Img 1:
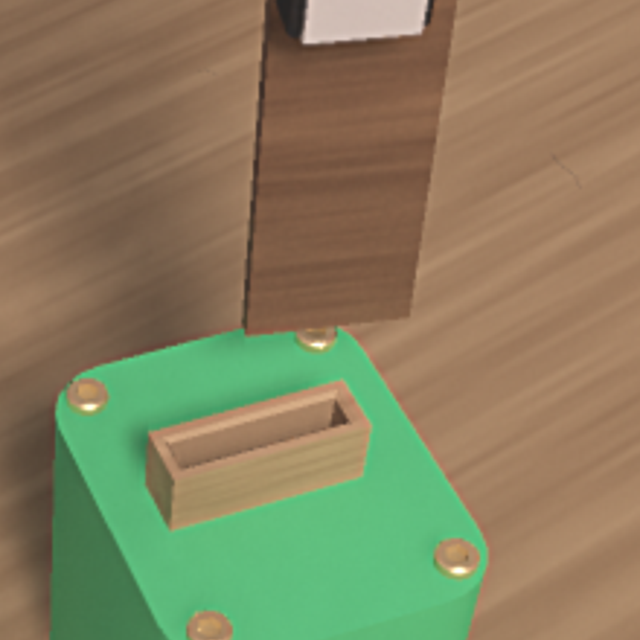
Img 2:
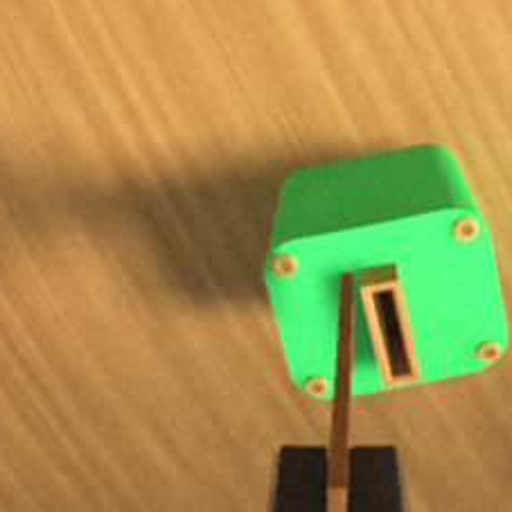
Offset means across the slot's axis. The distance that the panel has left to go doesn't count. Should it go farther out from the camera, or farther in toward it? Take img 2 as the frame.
Farther out from the camera, 11.0 mm.

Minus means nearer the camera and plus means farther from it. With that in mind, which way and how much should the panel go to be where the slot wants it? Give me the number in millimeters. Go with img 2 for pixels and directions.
+11.0 mm

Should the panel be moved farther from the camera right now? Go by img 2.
Yes

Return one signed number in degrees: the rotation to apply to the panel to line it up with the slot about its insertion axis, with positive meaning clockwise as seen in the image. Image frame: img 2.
-12

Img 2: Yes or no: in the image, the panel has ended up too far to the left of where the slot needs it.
Yes

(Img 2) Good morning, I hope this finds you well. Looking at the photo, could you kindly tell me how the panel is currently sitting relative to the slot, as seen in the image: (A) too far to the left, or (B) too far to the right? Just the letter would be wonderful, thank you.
A

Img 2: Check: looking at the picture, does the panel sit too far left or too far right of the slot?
Too far left

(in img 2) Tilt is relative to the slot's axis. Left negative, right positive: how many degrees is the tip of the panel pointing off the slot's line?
2°

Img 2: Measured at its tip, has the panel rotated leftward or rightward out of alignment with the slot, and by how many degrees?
Rightward, 2°

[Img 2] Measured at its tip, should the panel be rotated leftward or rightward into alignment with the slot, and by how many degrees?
Leftward, 2°
